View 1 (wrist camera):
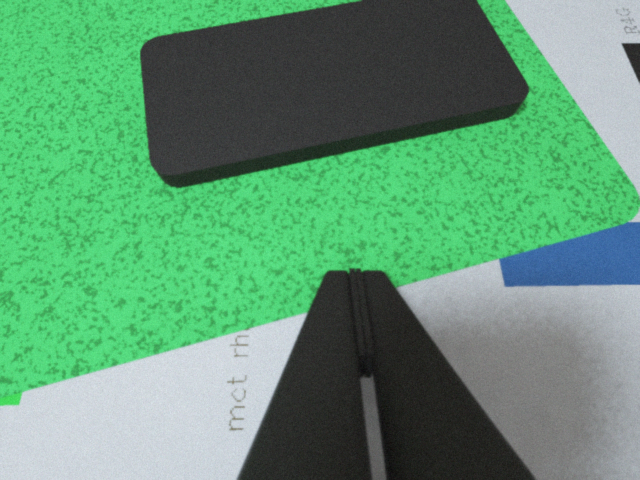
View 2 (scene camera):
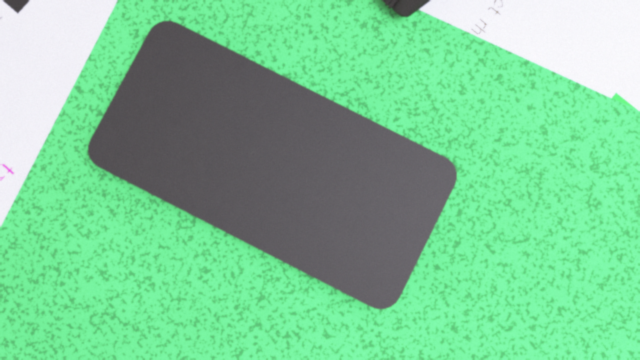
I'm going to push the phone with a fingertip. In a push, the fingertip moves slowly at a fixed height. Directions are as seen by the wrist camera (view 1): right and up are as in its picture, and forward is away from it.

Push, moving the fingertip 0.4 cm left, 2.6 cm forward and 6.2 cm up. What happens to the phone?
It slides along with almost no turn.

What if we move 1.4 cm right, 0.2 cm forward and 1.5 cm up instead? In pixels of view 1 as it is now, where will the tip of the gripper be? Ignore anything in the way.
[398, 230]

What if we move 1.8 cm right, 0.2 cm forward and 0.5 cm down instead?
[413, 294]
